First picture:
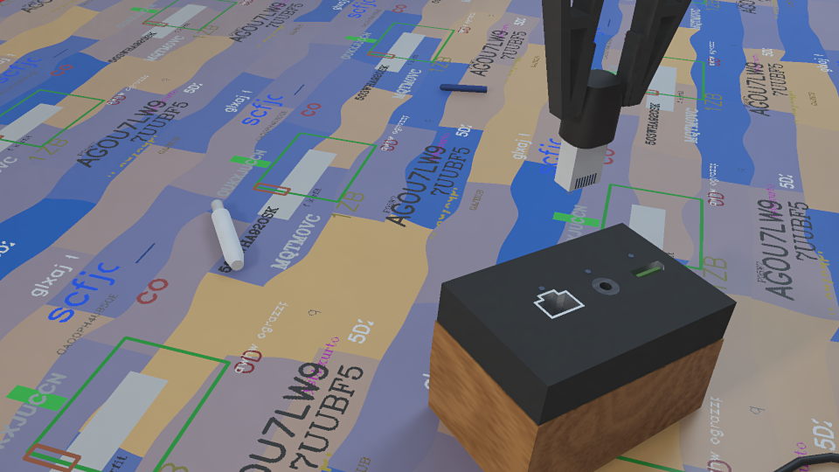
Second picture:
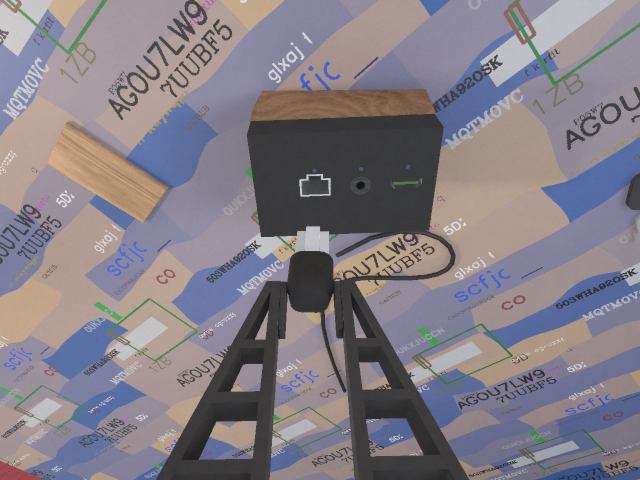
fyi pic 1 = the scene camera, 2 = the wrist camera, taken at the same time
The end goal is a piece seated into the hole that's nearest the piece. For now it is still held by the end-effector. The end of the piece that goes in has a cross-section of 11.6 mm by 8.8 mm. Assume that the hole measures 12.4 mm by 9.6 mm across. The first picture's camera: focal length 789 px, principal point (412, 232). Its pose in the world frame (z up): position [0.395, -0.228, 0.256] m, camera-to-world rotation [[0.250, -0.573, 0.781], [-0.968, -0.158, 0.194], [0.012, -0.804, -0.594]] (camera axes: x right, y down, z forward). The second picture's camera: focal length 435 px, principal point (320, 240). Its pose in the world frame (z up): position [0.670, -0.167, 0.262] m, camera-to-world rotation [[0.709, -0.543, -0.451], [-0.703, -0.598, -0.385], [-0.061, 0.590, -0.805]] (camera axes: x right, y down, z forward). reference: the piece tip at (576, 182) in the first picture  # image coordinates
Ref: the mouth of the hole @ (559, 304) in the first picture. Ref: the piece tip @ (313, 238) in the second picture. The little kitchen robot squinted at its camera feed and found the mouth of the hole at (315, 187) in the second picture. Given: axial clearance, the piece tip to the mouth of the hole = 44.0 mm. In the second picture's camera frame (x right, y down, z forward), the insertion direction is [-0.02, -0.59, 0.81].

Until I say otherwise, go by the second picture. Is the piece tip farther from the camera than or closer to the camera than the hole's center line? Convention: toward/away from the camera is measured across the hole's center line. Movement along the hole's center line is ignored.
Closer

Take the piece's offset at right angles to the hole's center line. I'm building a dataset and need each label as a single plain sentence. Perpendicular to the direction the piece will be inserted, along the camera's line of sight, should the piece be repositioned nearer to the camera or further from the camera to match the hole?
It should be repositioned further from the camera.

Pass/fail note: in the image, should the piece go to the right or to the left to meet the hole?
To the right

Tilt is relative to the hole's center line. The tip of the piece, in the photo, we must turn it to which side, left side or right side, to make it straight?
left

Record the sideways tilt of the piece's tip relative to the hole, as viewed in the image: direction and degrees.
Right, 3°

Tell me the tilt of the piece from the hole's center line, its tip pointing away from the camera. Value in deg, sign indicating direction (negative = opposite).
-1

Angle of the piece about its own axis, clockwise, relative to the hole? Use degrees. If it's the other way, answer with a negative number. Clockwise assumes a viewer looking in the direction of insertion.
2

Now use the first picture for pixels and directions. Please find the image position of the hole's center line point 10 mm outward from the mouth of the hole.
(565, 279)

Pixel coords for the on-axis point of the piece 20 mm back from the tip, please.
(589, 121)

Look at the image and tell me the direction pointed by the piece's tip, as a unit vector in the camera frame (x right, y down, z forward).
[-0.05, 0.81, 0.59]

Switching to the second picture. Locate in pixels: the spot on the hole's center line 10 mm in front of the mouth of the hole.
(315, 198)

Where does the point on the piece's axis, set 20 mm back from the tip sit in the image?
(311, 273)

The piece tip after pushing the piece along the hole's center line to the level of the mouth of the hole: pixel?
(312, 181)

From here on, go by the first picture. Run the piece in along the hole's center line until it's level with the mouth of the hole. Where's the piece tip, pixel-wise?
(549, 299)
